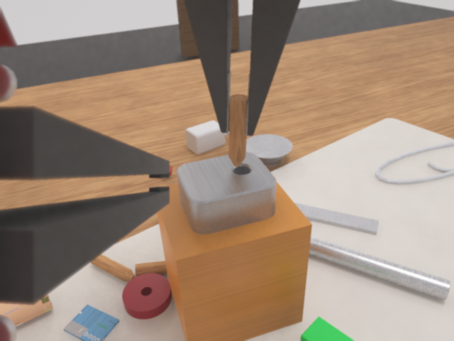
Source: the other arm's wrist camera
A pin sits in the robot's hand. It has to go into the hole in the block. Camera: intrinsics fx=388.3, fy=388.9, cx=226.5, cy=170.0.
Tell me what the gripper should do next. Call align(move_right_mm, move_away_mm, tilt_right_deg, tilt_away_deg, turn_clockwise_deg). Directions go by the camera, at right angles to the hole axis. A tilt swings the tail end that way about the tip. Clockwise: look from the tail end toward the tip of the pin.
align(3.3, -1.7, -3, 1, 0)

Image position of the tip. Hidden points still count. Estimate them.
(236, 164)

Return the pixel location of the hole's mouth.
(242, 169)

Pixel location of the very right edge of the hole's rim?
(250, 168)

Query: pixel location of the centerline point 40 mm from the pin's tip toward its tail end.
(238, 105)

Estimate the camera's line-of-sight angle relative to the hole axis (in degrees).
58°

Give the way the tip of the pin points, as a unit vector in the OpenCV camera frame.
[-0.02, 0.84, 0.54]

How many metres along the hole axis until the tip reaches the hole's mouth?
0.0022 m

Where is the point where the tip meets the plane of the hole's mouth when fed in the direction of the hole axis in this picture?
(236, 167)

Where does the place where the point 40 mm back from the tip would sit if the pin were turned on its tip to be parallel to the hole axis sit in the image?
(235, 105)

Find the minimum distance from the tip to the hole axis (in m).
0.0037 m
